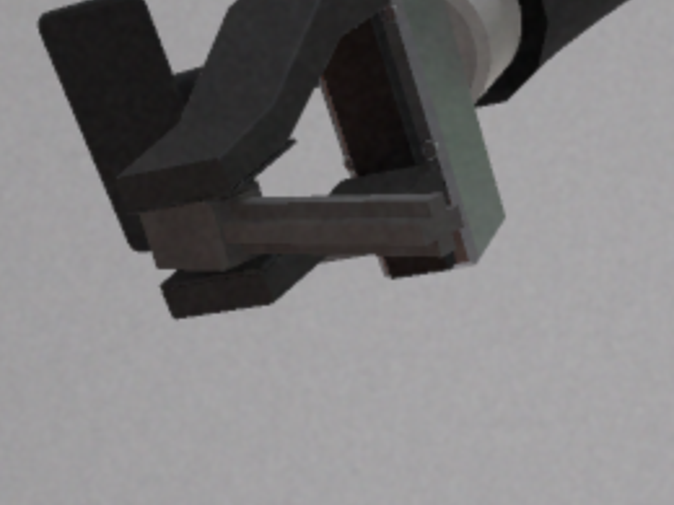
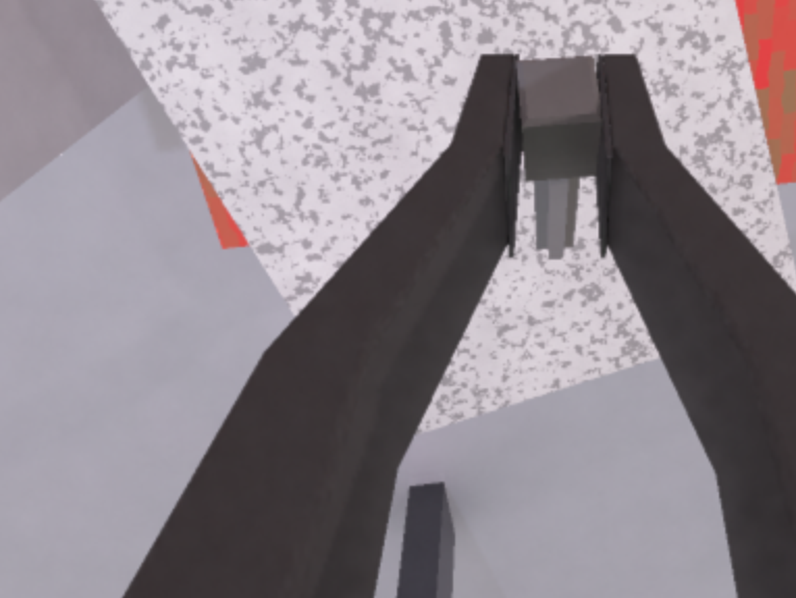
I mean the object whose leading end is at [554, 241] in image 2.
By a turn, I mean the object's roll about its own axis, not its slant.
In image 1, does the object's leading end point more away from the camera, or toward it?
Toward
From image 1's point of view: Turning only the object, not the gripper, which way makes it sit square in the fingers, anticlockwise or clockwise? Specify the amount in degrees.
Anticlockwise, 6°
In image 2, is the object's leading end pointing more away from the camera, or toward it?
Away
